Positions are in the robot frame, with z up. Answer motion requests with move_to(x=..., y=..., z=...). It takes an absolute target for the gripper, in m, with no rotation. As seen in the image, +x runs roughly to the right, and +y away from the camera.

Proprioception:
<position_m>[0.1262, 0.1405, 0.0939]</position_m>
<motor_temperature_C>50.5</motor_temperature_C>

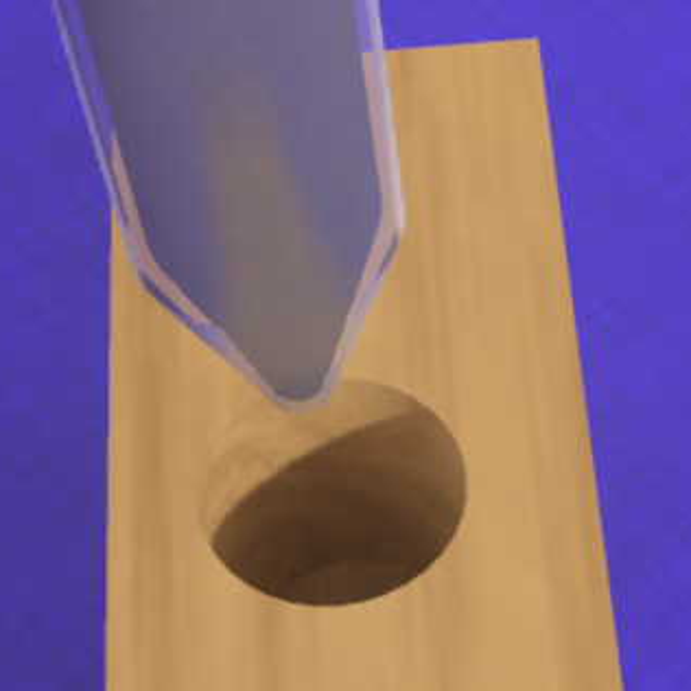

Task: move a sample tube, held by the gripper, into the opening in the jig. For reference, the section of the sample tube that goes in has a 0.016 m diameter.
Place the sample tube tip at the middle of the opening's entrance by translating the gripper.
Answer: move_to(x=0.1270, y=0.1417, z=0.0802)

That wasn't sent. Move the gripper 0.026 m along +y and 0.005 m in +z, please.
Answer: move_to(x=0.1262, y=0.1665, z=0.0989)

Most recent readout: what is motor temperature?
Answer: 50.5 C
